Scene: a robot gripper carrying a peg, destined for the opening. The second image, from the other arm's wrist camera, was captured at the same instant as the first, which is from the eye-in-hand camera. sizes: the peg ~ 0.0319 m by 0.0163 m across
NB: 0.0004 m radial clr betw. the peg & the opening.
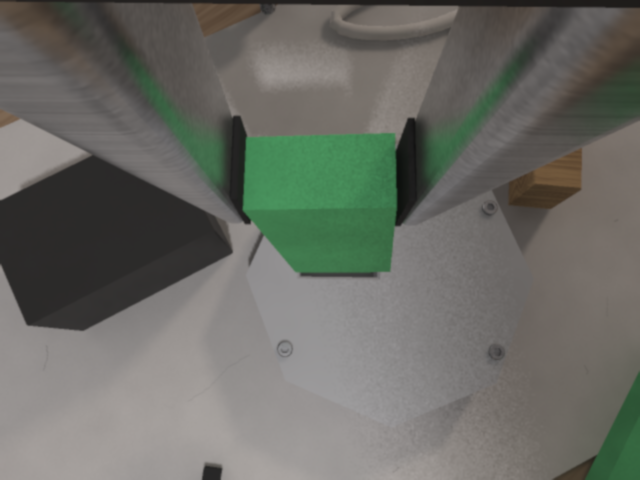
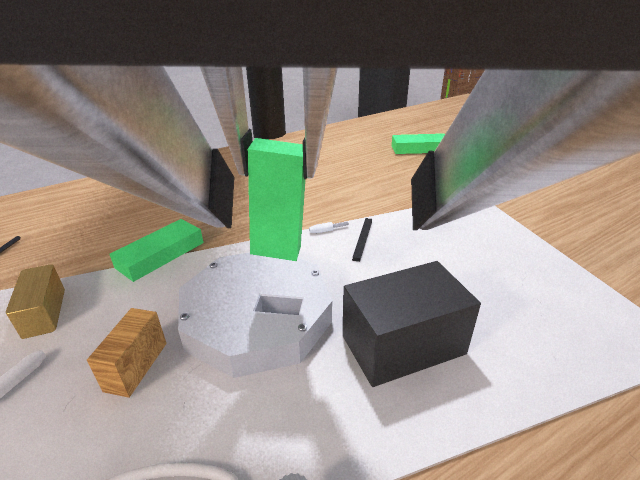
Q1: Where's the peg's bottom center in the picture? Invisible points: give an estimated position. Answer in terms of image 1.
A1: (342, 248)
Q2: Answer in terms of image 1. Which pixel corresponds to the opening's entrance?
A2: (338, 256)
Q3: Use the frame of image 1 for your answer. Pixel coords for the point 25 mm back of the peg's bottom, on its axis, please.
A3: (337, 230)
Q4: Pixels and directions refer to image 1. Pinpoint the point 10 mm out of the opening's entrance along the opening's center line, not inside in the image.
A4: (339, 252)
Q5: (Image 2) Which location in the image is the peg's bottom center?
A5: (275, 250)
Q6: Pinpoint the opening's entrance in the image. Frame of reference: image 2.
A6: (279, 304)
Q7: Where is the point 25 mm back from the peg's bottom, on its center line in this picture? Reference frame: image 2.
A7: (276, 220)
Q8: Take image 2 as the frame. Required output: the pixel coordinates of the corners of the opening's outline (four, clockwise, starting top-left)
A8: (260, 294), (302, 298), (298, 314), (254, 310)
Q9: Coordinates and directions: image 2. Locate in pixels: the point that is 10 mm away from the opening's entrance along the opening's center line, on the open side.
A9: (278, 293)
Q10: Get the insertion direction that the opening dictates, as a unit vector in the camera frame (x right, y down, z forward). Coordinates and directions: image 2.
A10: [0.01, 0.83, 0.56]
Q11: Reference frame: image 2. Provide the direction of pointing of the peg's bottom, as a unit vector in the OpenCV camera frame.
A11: [-0.08, 0.80, 0.60]
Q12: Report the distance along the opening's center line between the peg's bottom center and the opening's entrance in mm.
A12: 45.2 mm
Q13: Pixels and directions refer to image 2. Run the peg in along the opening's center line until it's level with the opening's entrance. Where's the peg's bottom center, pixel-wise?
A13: (280, 299)
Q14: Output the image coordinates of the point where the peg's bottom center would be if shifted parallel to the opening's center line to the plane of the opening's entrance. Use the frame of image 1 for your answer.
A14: (338, 268)
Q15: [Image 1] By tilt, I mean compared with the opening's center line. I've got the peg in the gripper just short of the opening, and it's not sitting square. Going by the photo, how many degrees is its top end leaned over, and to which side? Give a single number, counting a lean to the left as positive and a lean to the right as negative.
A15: 5.8°
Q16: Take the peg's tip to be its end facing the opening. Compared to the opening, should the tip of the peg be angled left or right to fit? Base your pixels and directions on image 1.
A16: Left.
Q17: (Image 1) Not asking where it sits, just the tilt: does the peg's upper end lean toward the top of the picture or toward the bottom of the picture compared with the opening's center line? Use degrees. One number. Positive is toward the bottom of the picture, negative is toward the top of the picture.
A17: -1.8
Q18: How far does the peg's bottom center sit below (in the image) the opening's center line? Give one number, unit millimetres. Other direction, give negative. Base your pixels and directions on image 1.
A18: 5.0
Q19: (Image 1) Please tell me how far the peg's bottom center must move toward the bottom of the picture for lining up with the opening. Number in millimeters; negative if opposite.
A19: -5.0
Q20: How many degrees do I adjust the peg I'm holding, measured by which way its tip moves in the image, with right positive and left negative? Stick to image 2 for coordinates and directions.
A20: 5.1°
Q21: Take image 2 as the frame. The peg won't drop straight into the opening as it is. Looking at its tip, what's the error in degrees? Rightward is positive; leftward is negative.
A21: -5.1°
